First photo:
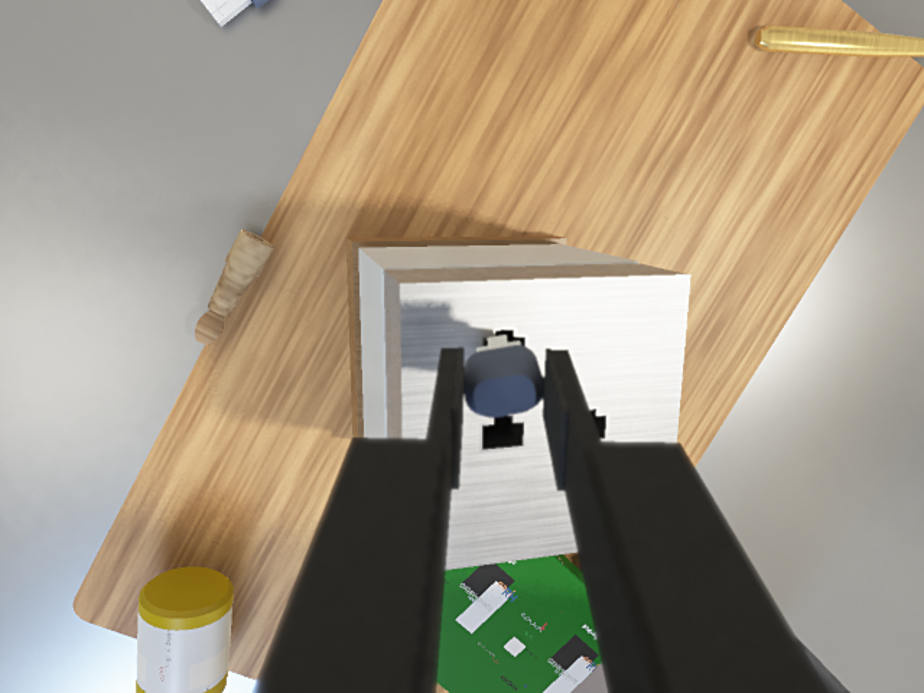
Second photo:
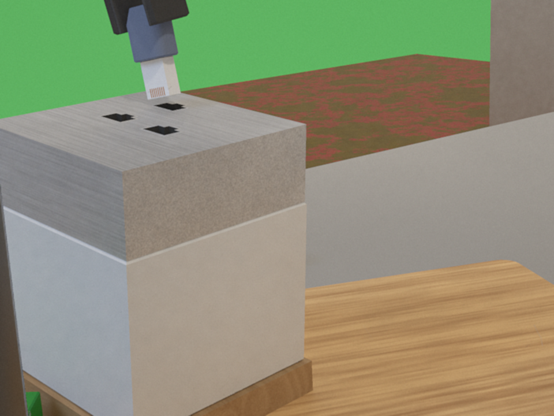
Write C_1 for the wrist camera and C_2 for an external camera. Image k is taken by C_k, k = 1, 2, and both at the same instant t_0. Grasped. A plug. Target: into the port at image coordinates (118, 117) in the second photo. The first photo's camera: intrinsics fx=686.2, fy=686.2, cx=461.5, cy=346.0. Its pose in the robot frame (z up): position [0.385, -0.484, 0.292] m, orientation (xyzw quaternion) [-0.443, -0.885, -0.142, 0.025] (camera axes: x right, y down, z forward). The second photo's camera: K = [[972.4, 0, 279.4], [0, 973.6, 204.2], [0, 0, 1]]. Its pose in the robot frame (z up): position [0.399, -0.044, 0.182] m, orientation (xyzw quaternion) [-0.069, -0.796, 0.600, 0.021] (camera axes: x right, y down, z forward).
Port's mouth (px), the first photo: (503, 435)
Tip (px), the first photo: (500, 355)
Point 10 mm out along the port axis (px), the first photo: (514, 448)
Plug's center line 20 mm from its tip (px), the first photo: (502, 376)
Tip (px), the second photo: (164, 96)
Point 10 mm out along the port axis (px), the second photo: (117, 91)
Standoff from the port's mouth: 3.7 mm
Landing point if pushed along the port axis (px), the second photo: (164, 106)
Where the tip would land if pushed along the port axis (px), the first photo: (496, 352)
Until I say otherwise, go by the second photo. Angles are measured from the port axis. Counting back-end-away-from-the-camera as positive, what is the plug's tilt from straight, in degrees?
12.7 degrees
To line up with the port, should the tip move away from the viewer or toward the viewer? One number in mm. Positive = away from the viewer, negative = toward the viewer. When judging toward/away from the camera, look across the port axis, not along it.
-16.7
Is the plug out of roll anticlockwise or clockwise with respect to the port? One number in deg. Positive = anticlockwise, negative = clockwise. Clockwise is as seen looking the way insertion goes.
10.3
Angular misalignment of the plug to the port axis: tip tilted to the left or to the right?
Right
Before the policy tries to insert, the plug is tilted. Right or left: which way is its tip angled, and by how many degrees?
Right, 9.5 degrees
